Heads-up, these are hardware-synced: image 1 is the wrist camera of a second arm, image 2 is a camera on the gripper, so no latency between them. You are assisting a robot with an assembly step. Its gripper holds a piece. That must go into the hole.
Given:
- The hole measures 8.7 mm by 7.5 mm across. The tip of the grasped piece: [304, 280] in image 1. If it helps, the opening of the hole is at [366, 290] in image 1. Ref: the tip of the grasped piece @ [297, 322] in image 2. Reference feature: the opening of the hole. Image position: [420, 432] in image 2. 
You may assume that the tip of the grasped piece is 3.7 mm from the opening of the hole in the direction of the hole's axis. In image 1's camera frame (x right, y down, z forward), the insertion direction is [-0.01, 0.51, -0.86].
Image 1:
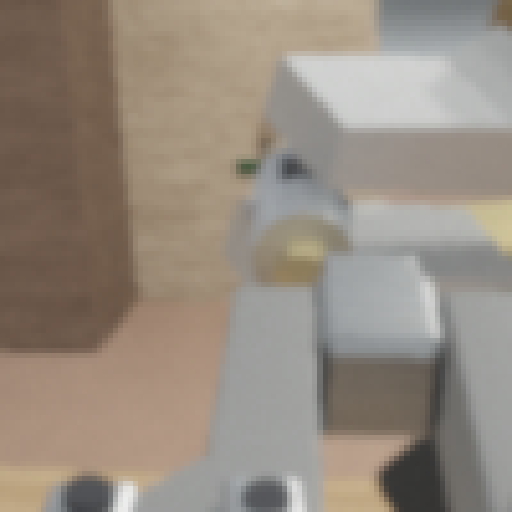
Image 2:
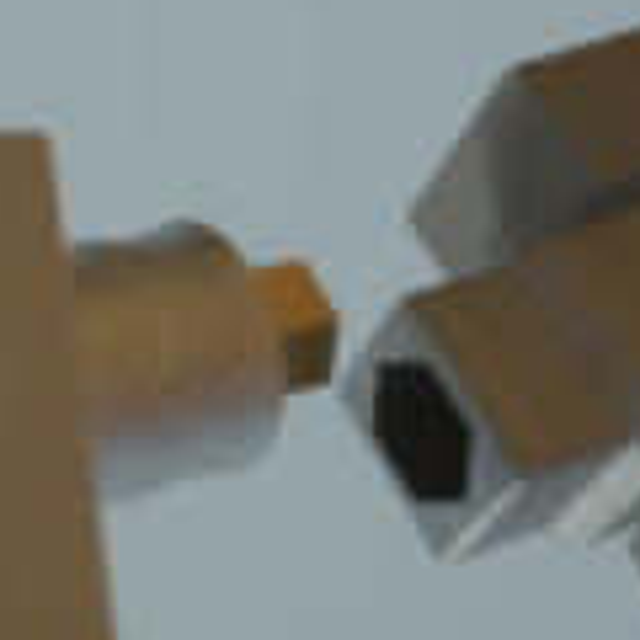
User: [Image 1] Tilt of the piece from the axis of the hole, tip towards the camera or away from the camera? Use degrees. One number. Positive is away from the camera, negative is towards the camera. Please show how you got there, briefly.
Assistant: Tip at [304, 280]
30 mm back along its center line: [299, 198]
If it were straight, that would be at [300, 183]
The difference has a component of 14.3 px away from the camera
At about 6.35 px/mm, that's 14.3 / 6.35 = 2.3 mm
Its back end leans asin(2.3 / 30) = 4° that way, so its tip points towards the camera
Answer: -4
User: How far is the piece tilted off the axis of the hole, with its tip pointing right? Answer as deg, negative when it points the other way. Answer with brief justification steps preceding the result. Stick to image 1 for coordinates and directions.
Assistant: Tip at [304, 280]
30 mm back along its center line: [299, 198]
If it were straight, that would be at [300, 183]
The difference has a component of 2.7 px left
At about 6.97 px/mm, that's 2.7 / 6.97 = 0.4 mm
Its back end leans asin(0.4 / 30) = 1° that way, so its tip points right
Answer: 1
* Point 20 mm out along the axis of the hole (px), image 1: [358, 220]
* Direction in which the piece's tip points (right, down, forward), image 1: [0.00, 0.45, -0.89]
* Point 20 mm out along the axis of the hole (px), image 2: [90, 541]
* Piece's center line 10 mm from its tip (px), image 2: [142, 360]
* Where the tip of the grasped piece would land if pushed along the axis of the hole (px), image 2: [352, 306]
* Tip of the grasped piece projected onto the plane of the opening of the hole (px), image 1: [305, 294]
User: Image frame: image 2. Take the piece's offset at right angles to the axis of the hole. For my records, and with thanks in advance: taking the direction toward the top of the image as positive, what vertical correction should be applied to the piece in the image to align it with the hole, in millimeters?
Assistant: -7.2 mm
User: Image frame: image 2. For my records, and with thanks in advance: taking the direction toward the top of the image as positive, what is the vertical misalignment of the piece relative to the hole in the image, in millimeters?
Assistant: +7.2 mm
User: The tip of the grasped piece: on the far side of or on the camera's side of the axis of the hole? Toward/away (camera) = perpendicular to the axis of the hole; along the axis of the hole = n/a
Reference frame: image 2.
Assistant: Far side
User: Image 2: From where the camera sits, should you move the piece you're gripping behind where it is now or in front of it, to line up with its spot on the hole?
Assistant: In front
